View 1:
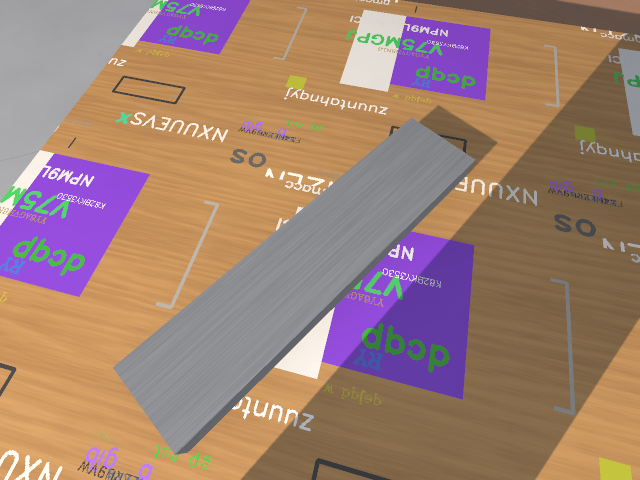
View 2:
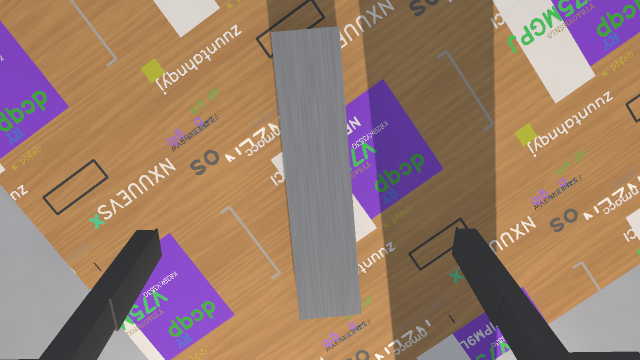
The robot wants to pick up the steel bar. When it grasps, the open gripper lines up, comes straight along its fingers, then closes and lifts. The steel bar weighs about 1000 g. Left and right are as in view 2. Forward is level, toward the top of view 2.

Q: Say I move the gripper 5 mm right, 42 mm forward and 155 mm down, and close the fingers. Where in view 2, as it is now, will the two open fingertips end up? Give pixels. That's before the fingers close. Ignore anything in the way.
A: (245, 115) and (384, 116)

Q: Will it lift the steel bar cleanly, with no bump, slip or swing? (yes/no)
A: no

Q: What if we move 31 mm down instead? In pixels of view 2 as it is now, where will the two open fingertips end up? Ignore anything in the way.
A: (187, 219) and (426, 218)

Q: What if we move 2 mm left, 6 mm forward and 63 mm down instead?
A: (202, 191) and (403, 191)

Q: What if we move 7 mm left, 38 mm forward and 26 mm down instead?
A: (160, 122) and (415, 123)

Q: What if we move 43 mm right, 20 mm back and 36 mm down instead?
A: (298, 263) and (523, 261)

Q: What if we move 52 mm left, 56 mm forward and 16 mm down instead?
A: (9, 65) and (292, 67)
